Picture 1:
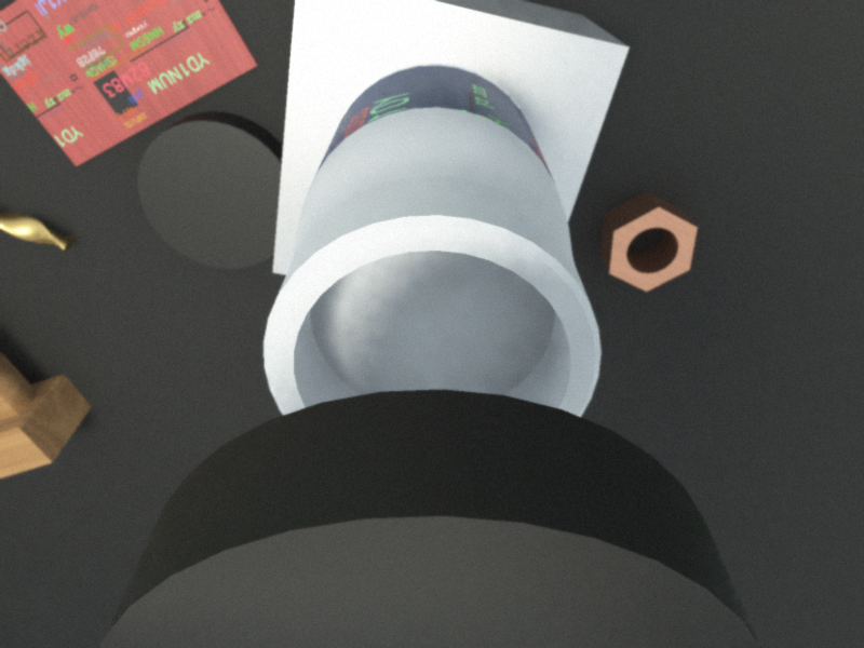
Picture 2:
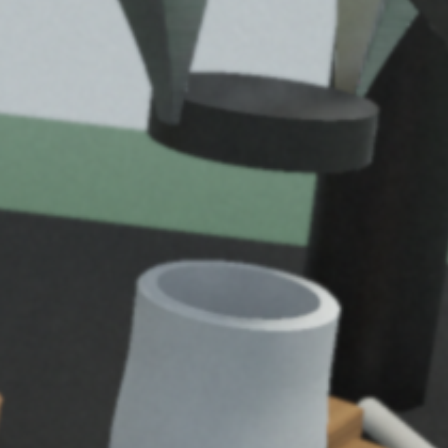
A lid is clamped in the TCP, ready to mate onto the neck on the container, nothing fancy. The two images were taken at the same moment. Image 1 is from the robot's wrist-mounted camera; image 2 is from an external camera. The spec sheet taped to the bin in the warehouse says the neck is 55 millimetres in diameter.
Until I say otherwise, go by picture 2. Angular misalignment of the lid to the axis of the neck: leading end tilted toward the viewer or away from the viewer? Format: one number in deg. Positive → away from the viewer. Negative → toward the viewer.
0.1
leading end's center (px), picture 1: (431, 603)
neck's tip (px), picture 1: (432, 375)
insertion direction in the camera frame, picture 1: [0.00, -0.54, 0.84]
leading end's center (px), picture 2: (257, 144)
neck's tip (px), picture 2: (238, 290)
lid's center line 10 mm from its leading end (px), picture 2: (262, 107)
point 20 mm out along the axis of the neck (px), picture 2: (247, 220)
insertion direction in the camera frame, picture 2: [-0.11, 0.97, 0.23]
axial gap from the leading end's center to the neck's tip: 41 mm
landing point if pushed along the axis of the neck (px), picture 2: (238, 290)
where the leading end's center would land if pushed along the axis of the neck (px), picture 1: (432, 375)

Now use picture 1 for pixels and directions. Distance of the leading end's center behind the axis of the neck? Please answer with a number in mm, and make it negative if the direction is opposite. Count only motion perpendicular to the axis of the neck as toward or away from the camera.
0
